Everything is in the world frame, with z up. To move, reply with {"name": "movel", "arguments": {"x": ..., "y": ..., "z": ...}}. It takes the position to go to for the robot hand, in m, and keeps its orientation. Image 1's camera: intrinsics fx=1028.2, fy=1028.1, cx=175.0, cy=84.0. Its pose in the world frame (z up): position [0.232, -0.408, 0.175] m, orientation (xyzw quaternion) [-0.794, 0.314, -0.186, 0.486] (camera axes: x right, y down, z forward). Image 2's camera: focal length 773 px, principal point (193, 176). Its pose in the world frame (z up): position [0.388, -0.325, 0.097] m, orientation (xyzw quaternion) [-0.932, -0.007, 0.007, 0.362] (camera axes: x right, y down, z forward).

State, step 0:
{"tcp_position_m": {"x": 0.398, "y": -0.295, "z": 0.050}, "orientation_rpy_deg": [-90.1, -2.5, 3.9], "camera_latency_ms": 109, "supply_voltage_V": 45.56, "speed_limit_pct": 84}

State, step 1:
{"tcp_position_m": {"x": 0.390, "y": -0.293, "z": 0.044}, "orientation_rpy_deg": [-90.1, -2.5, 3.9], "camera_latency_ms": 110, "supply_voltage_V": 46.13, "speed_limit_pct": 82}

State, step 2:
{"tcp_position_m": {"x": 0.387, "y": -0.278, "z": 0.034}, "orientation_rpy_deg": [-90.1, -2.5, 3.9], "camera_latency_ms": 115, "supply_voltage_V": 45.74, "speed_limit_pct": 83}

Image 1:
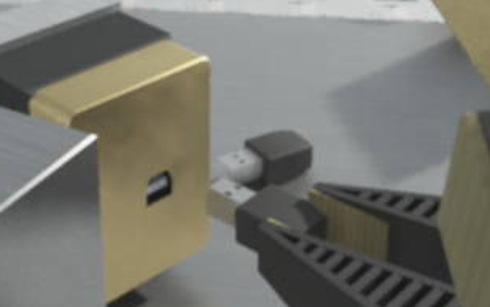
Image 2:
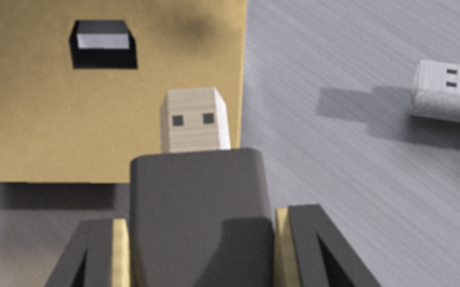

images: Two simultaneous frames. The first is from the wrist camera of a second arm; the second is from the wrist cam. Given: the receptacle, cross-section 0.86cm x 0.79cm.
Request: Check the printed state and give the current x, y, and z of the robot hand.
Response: {"x": 0.387, "y": -0.278, "z": 0.034}
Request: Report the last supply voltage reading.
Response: 45.74 V
